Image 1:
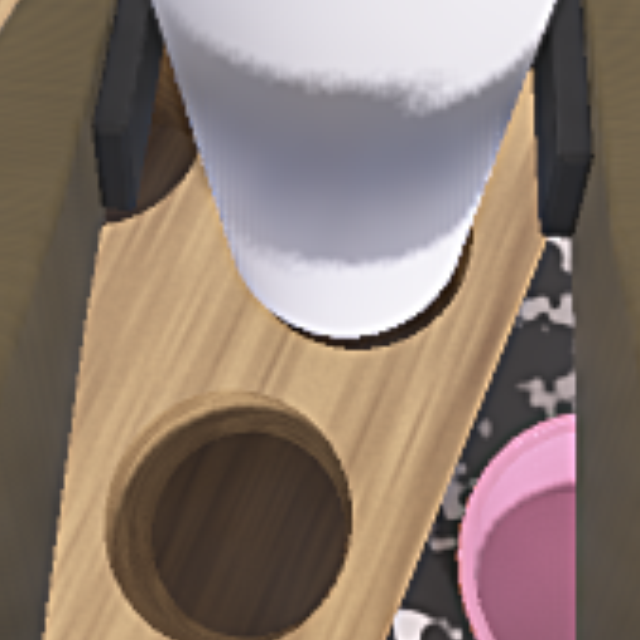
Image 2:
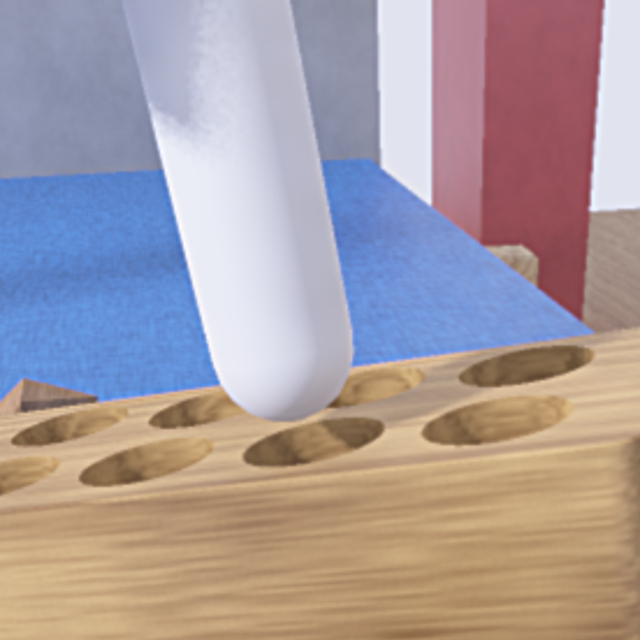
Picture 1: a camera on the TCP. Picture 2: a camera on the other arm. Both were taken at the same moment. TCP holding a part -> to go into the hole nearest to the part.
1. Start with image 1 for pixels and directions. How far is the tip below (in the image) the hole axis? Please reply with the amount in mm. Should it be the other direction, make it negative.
+2.0

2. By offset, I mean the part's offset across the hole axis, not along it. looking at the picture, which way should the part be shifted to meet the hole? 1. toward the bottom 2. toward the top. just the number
2

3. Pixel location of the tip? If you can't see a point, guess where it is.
(344, 239)

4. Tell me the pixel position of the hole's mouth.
(357, 231)

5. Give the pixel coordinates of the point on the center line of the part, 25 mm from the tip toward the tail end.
(346, 193)

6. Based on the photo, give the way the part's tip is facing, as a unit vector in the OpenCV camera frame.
[-0.01, 0.38, 0.92]

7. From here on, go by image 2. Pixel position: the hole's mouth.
(313, 441)

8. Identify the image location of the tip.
(297, 417)

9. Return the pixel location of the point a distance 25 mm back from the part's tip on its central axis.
(269, 287)

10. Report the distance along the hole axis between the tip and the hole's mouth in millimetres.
4.9 mm

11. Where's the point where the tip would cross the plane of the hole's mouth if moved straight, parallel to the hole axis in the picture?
(303, 441)

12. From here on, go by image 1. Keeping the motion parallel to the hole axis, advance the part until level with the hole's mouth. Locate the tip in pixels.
(344, 247)
